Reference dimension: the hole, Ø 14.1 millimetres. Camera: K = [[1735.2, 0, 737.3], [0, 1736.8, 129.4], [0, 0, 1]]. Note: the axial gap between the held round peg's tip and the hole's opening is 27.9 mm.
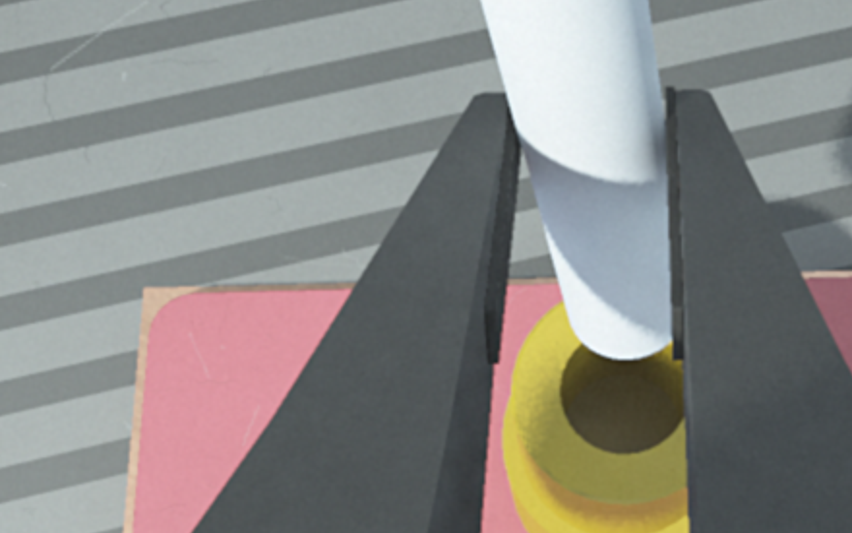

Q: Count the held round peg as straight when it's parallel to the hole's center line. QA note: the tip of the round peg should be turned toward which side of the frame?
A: Left

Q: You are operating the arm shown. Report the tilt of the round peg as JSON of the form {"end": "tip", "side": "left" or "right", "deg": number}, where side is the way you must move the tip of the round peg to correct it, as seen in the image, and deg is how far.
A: {"end": "tip", "side": "left", "deg": 6}

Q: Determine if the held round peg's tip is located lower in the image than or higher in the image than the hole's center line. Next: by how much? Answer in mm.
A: 0.8 mm higher

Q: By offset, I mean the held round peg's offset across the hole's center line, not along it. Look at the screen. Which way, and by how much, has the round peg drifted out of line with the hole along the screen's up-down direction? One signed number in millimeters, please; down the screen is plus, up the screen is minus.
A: -0.8 mm

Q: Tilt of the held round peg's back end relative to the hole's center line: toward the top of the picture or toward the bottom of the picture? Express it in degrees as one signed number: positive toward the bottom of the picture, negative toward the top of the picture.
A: -9

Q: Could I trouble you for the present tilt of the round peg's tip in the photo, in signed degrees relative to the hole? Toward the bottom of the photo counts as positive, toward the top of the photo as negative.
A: +9°
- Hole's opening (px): x=625, y=389
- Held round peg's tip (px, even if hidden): x=629, y=308
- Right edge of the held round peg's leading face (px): x=677, y=306
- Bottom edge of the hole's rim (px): x=623, y=454
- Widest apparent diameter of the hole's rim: 130 px
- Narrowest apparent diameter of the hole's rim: 127 px
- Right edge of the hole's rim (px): x=690, y=390
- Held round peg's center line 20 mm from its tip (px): x=608, y=202
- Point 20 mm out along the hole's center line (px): x=628, y=339
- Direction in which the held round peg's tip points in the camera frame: [0.04, 0.53, 0.85]
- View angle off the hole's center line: 14°
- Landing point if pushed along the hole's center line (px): x=625, y=382
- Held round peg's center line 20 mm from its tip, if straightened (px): x=634, y=238
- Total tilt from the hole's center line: 11°
